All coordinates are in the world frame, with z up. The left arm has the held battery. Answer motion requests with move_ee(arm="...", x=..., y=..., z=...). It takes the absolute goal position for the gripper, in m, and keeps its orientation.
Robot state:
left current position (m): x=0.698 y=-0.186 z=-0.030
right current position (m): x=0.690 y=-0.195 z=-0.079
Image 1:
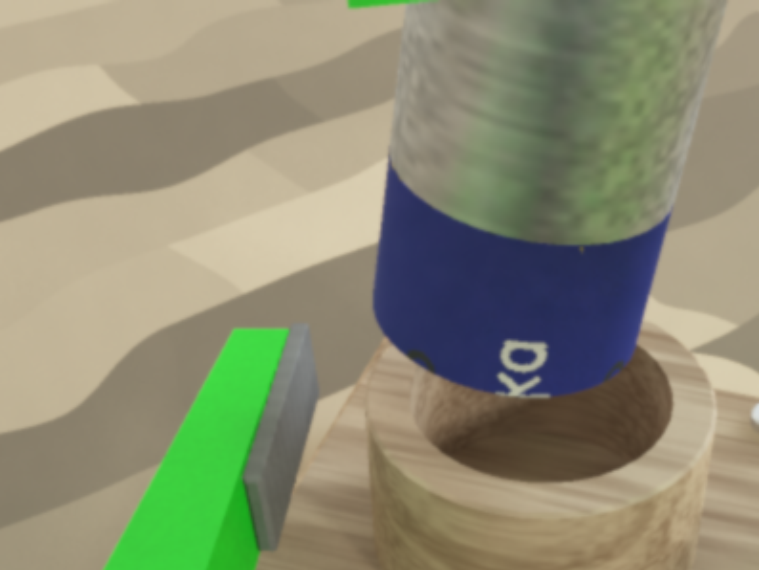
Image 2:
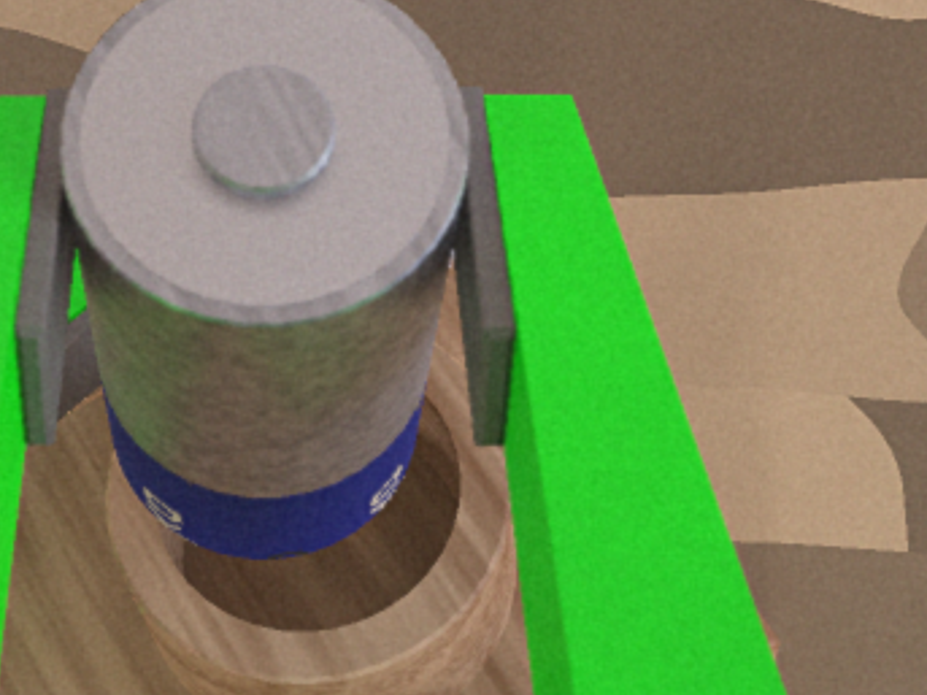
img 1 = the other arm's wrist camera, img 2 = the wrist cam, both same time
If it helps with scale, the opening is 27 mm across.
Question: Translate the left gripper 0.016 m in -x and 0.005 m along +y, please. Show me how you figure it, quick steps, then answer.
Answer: Now at x=0.698 y=-0.186 z=-0.030
Move by x=-0.016 y=0.005 z=0.000
x: 0.698 - 0.016 = 0.682
y: -0.186 + 0.005 = -0.181
z: -0.030 + 0.000 = -0.030
So: move_ee(arm="left", x=0.682, y=-0.181, z=-0.030)
